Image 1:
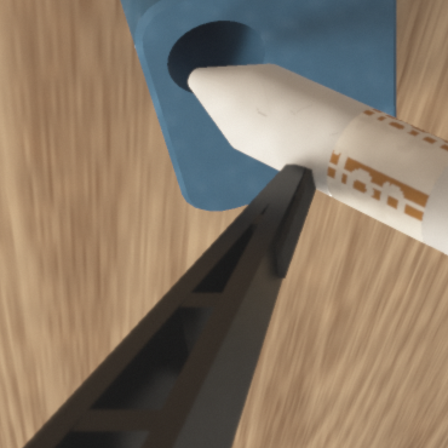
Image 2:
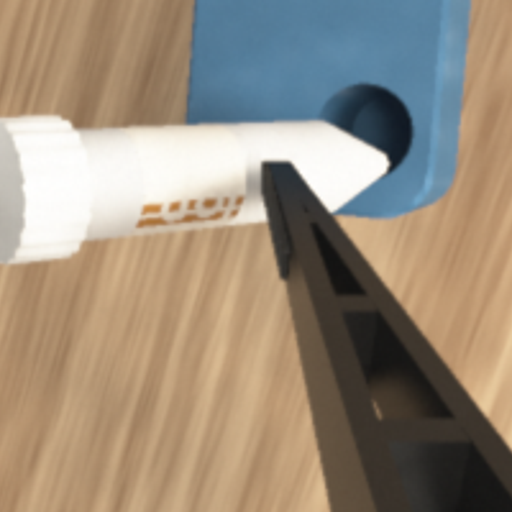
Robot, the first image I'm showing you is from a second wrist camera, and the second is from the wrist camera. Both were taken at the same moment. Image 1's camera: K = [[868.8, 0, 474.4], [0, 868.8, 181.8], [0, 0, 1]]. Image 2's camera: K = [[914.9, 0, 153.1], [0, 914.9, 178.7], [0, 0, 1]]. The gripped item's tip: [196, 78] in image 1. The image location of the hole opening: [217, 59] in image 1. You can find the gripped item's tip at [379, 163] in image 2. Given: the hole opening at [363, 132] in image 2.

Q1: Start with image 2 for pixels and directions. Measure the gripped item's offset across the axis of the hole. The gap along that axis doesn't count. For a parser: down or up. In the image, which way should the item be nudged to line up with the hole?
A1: up
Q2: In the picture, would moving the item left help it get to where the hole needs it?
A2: Yes
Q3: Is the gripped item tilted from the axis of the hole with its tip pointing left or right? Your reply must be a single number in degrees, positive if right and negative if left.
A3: 34
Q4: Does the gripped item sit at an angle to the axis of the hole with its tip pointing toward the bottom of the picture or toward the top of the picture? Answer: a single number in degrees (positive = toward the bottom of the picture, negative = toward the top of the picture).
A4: -3
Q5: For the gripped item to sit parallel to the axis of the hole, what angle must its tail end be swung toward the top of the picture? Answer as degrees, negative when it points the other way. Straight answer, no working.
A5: 3
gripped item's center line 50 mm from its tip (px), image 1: [384, 167]
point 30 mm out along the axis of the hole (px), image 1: [253, 150]
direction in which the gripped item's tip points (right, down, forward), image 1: [-0.85, -0.39, 0.35]
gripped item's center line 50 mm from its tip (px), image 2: [187, 177]
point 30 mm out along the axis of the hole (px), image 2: [331, 129]
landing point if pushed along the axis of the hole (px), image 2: [388, 163]
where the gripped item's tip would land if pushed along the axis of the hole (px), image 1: [184, 44]
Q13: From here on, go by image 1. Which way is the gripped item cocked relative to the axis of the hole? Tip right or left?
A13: left
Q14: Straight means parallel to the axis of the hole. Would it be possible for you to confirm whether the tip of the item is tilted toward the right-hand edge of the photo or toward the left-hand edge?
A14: It is tilted toward the left-hand edge.
